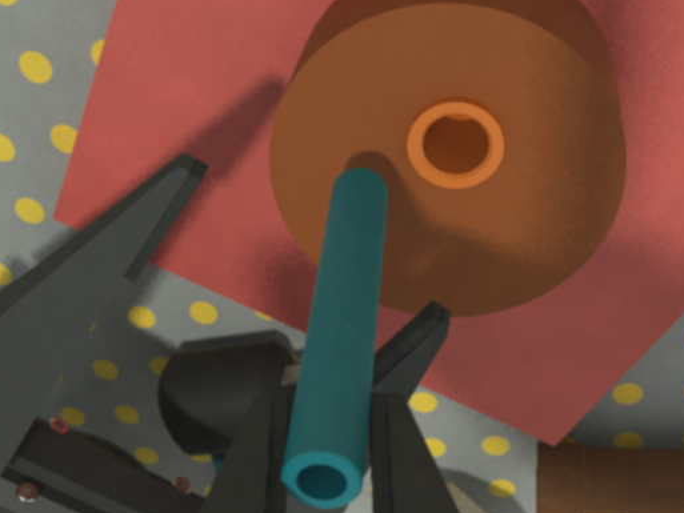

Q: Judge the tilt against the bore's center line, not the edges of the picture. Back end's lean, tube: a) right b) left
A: a

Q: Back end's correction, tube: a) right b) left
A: b

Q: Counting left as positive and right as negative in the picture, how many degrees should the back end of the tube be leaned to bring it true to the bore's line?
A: 4°

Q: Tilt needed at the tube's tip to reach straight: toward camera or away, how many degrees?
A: Toward, 3°

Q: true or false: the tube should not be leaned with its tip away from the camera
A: true

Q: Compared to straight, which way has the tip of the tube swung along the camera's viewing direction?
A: Away from the camera

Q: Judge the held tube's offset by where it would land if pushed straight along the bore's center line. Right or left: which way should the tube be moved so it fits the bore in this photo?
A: right

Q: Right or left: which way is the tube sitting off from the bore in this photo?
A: left

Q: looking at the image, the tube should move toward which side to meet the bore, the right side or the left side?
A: the right side

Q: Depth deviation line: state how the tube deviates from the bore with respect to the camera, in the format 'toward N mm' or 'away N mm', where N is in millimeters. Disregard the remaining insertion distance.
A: away 8.1 mm

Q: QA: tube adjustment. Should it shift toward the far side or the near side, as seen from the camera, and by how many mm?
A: Near side, 8.1 mm
